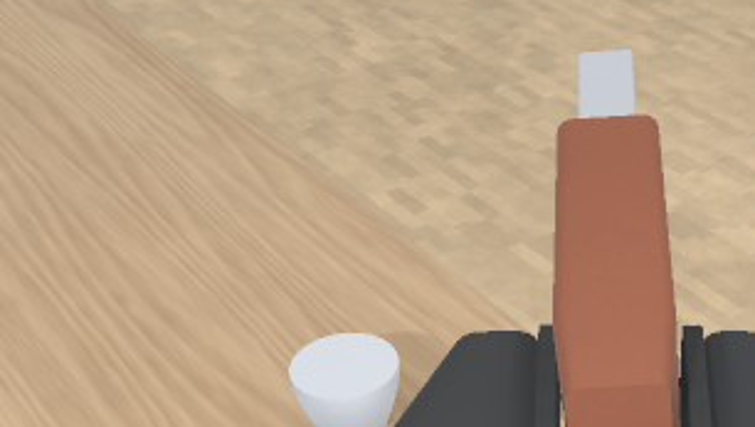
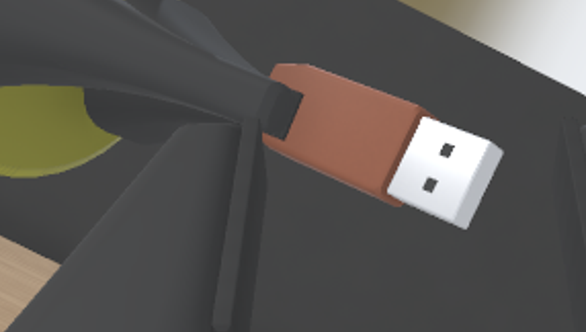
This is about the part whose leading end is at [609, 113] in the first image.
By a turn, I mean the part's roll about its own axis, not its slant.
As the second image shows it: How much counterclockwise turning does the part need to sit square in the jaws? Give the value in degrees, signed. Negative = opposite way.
4.2

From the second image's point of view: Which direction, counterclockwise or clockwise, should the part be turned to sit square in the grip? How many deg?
4.2° counterclockwise
